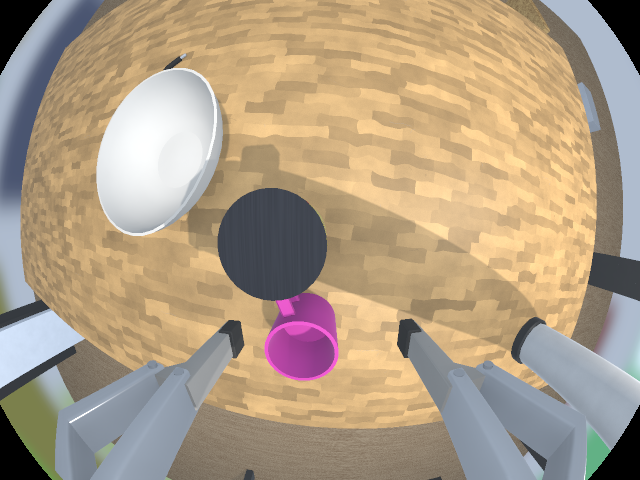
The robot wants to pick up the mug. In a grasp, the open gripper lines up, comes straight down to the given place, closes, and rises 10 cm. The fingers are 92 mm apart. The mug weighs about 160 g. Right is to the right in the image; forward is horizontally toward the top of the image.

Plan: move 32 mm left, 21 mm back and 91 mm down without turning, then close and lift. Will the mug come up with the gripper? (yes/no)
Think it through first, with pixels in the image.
Open fingertips: (245, 306) and (335, 307)
Their height above the table: 44 mm
Way in: clear.
The fingers overlap it by 32 mm from their tips.
Width at the pads: 35 mm
Once gripped, the pads press on it head-on.
Weight: about 160 g
Center of mass: (302, 326), 25 mm horizontally from the middle of where it's gripped
The pads can hold that.
Answer: yes
